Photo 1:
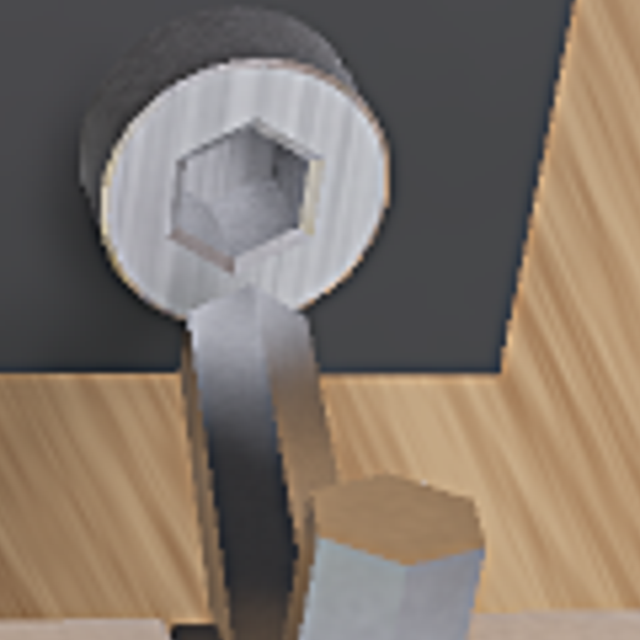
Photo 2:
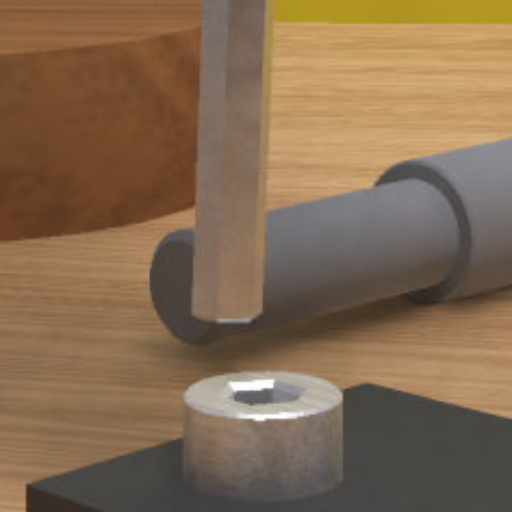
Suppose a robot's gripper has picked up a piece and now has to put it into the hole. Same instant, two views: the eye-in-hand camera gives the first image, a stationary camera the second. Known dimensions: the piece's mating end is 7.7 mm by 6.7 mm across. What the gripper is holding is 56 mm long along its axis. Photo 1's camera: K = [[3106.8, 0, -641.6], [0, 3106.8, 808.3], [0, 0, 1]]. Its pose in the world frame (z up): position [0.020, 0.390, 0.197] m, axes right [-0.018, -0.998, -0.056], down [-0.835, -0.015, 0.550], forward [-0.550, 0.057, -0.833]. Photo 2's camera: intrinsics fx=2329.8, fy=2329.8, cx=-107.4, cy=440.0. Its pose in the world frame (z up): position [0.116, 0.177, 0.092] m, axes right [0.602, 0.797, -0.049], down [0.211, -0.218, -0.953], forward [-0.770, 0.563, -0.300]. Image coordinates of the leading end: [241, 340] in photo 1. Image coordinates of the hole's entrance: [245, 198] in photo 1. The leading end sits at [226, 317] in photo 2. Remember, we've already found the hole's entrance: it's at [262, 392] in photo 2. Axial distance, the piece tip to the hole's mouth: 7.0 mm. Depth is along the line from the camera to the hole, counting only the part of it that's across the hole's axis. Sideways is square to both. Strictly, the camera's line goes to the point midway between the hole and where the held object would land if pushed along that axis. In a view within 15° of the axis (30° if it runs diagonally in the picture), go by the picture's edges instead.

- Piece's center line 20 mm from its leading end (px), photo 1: [269, 512]
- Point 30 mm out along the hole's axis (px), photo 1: [352, 424]
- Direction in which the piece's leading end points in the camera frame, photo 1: [0.15, -0.58, 0.80]
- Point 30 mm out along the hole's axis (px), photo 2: [262, 111]
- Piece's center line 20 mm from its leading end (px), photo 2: [233, 130]
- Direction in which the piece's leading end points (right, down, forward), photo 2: [-0.01, 0.98, 0.21]
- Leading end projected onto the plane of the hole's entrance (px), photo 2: [227, 380]
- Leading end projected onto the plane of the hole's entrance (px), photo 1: [220, 291]

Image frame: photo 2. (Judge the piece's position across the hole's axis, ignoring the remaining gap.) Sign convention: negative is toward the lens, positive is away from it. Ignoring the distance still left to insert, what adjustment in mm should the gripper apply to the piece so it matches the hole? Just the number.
-5

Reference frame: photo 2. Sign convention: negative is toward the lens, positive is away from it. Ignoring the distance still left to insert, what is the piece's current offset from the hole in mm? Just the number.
5

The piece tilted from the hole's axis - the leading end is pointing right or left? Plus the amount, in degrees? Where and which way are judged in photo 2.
2° left

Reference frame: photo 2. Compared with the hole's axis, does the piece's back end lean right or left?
Right

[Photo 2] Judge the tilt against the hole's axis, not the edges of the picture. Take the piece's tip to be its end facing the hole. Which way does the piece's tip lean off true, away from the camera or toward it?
Toward

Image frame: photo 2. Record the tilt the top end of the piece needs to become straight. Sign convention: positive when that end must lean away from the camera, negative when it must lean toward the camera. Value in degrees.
-6°
